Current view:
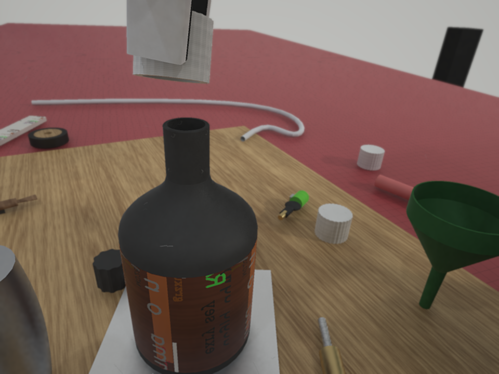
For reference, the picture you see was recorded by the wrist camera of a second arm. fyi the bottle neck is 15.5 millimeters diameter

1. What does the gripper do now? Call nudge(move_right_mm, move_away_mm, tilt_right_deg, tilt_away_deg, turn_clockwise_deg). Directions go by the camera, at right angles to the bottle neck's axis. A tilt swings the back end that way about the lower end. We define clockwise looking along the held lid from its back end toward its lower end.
nudge(3.8, 1.8, -6, -15, 0)
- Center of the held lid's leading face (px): (172, 79)
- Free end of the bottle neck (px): (186, 124)
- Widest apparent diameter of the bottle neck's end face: 47 px
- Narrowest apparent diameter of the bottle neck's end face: 15 px
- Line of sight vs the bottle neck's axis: 71 degrees
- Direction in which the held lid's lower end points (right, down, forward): [-0.10, 0.97, 0.23]
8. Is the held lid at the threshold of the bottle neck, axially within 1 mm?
No
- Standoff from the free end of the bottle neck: 14.9 mm
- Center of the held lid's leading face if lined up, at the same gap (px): (184, 78)
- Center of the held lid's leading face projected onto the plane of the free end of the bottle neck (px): (174, 125)
